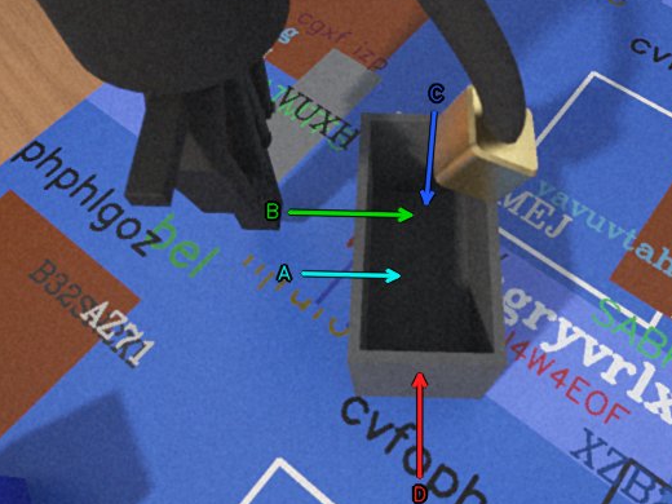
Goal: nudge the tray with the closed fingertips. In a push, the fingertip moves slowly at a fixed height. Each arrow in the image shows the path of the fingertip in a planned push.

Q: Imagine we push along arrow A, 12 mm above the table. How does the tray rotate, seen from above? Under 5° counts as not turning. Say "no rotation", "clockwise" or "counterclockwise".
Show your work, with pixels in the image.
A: The push goes from (303, 273) to (398, 275).
In the image, it goes mostly right.
The center of mass is at (421, 262). Projected to the push's height, it's at (420, 273).
The push's line passes through the center of mass.
Pushing right, through the center of mass, slides it with almost no turn.
Answer: no rotation
